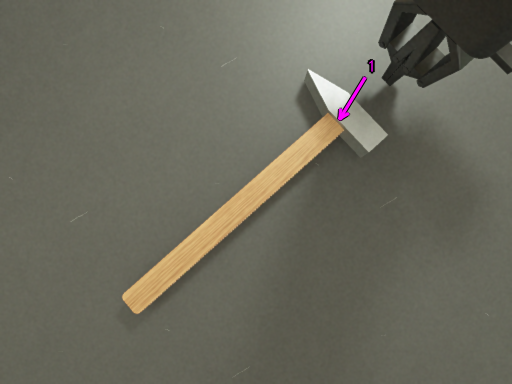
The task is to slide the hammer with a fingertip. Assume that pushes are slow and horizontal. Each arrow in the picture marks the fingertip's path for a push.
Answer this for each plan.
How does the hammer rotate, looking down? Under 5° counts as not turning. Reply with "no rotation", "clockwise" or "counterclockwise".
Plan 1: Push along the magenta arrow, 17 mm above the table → no rotation
